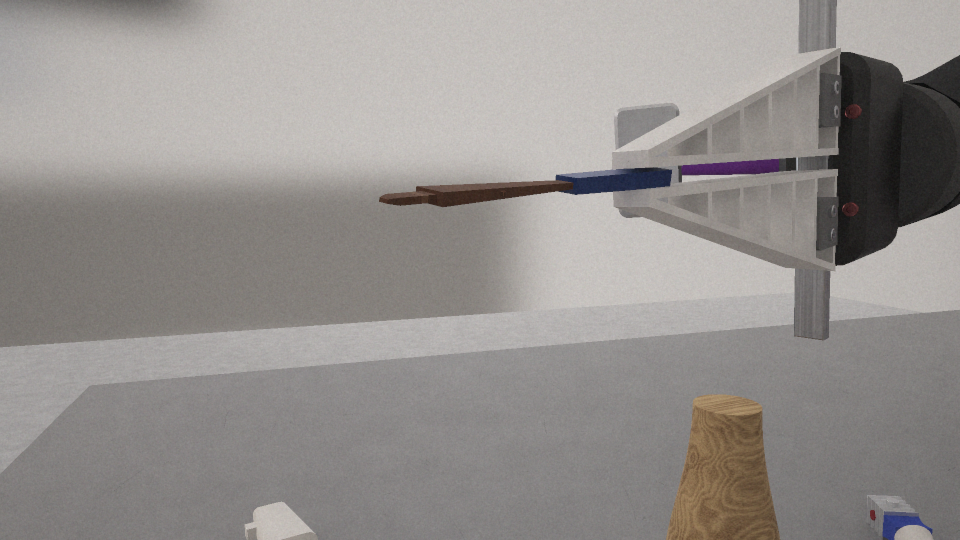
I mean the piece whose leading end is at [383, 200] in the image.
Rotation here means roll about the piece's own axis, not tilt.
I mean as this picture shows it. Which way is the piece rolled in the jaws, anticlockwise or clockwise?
clockwise
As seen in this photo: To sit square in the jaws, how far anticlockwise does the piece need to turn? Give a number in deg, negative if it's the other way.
+9
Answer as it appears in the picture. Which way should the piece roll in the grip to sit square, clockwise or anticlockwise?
anticlockwise
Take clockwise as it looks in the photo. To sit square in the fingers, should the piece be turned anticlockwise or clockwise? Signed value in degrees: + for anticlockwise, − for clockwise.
+9
